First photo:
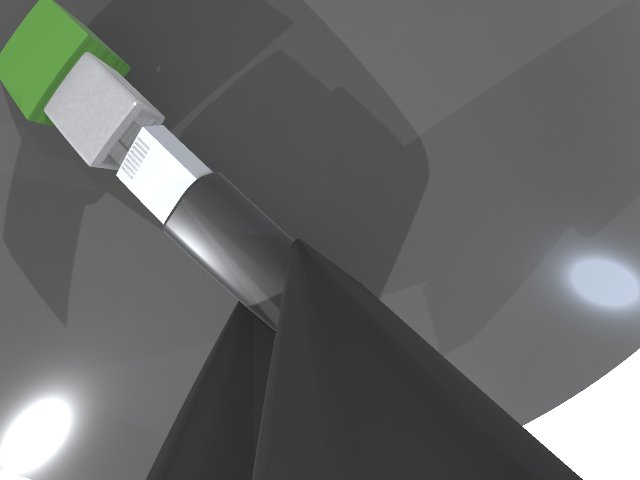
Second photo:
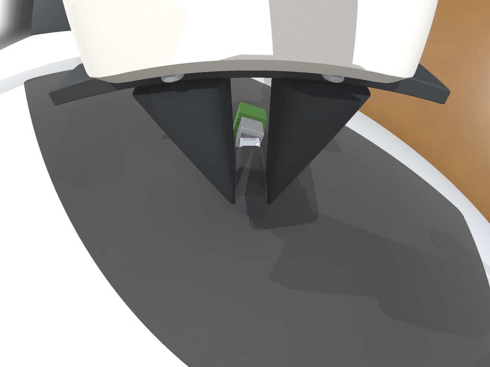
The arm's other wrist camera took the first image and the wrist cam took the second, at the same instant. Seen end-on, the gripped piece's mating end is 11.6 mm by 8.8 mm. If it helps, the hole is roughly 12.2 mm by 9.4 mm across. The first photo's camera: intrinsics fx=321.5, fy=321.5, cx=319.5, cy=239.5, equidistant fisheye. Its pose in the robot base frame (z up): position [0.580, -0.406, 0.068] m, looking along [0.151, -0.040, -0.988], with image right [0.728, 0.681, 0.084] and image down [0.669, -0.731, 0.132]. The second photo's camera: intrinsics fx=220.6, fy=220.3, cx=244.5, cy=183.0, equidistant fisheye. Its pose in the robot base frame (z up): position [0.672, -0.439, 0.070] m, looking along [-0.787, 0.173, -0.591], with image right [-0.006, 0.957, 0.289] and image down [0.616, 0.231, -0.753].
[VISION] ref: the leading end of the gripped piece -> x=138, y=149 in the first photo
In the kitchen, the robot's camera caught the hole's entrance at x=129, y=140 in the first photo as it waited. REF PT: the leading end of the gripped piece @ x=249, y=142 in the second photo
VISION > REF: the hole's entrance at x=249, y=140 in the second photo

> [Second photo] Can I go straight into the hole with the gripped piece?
Not yet. Turn the gripped piece 17° clockwise, as seen from its back end. Then push it straight in.
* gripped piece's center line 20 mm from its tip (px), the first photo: x=208, y=217
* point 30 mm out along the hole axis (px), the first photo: x=237, y=243
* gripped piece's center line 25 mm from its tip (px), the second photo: x=250, y=164
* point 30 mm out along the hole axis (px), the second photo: x=250, y=166
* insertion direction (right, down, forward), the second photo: [0.01, -0.62, 0.79]
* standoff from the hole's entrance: 2.9 mm
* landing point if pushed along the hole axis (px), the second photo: x=249, y=140
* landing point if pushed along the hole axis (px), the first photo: x=129, y=140
